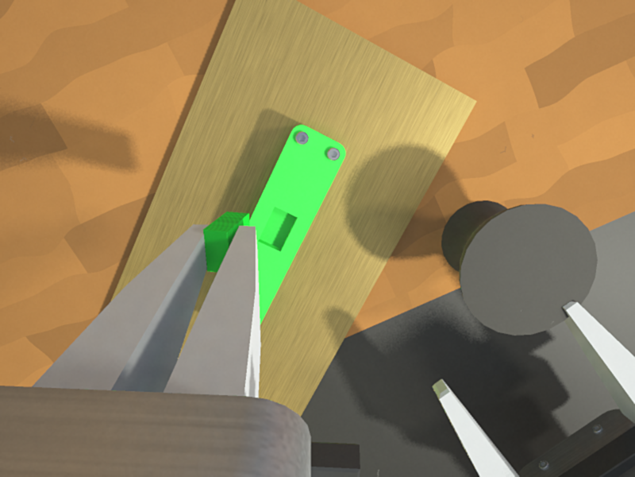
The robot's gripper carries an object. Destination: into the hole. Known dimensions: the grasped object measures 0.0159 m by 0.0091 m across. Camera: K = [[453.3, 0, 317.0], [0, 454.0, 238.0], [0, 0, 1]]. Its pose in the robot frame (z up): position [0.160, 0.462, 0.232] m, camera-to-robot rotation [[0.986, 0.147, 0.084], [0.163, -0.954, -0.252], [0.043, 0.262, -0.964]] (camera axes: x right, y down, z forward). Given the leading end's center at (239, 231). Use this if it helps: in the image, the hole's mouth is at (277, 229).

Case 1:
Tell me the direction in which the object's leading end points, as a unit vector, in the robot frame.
[0.25, 0.16, -0.96]
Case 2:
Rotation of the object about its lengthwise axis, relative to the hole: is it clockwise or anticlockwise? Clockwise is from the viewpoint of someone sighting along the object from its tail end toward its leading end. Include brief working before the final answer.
Across its leading end, its midline runs from (238, 212) to (240, 250)
Matched to the hole, that would run from (246, 214) to (232, 247)
So it's rolled about 26° anticlockwise
=> Anticlockwise
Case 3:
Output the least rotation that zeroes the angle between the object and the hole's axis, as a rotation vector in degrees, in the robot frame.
[-9, 15, 0]
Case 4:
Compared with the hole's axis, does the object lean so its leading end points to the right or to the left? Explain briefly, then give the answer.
Leading end at (239, 231)
20 mm back along its center line: (217, 251)
If it were straight, that would be at (232, 246)
The difference has a component of 15.8 px to the left
At about 2.91 px/mm, that's 15.8 / 2.91 = 5.4 mm
Its tail end leans asin(5.4 / 20) = 16° that way, so its leading end points to the right
=> Right
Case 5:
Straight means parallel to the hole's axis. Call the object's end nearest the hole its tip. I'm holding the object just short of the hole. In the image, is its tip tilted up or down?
Up
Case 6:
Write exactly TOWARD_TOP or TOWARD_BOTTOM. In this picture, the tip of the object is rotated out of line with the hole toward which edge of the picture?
TOWARD_TOP
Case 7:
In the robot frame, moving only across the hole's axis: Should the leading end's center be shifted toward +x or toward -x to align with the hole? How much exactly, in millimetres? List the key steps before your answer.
Move to the right ≈ 13.0 mm, along [0.99, 0.16, 0.00]
Move toward the bottom of the picture ≈ 9.2 mm, along [0.16, -0.99, 0.00]
x: 13.0 × 0.99 + 9.2 × 0.16 = 14.3 mm
=> +x, 14.3 mm
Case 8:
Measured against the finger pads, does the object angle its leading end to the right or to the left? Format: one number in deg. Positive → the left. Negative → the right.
-11
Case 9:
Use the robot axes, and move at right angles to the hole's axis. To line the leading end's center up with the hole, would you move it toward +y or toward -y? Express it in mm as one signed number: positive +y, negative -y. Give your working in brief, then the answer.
Move to the right ≈ 13.0 mm, along [0.99, 0.16, 0.00]
Move toward the bottom of the picture ≈ 9.2 mm, along [0.16, -0.99, 0.00]
y: 13.0 × 0.16 + 9.2 × -0.99 = -7.0 mm
=> -7.0
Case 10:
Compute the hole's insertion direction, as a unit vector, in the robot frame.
[0.00, 0.00, -1.00]
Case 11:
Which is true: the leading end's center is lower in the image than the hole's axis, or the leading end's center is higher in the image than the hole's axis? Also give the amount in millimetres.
Higher, 9.2 mm
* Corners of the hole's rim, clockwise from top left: (274, 206), (297, 217), (280, 251), (257, 241)
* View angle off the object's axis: 31°
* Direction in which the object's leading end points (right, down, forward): [0.23, -0.36, 0.90]
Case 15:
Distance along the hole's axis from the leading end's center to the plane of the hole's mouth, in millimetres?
Can't tell exactly from nearly end-on: about 31 to 53 mm. A side view would settle it.
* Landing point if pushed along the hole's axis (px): (249, 210)
